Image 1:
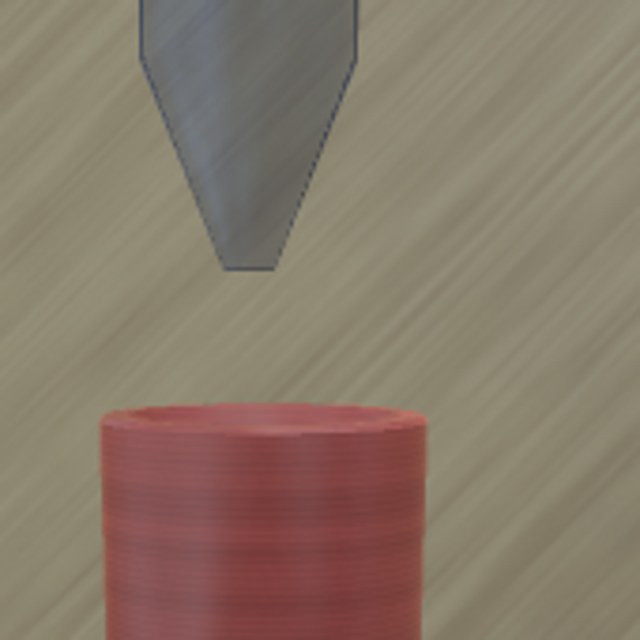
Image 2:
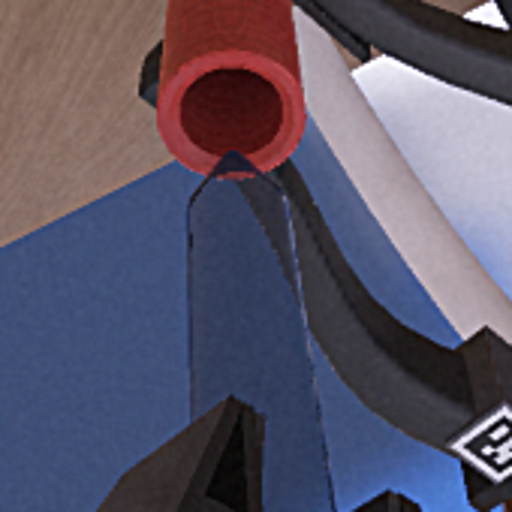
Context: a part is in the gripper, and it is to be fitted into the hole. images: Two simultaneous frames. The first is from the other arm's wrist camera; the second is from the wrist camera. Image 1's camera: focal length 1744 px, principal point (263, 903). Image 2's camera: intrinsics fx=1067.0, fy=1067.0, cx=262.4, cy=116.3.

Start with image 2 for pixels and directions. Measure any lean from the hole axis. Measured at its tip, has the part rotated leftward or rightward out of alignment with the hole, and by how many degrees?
Leftward, 2°
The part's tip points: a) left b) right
a
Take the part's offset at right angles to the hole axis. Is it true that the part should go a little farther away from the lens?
No
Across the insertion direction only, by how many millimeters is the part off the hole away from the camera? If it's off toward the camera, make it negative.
+1.4 mm
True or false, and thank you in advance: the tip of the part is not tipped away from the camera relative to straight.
True
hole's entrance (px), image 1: (263, 414)
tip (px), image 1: (248, 269)
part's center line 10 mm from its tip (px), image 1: (248, 106)
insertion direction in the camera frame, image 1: [0.00, 0.94, 0.34]
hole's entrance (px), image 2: (231, 118)
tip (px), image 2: (233, 160)
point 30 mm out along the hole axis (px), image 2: (233, 239)
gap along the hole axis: 9.4 mm
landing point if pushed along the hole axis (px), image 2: (232, 126)
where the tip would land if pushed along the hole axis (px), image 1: (249, 415)
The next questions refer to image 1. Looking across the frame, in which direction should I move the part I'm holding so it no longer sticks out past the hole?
To the right.
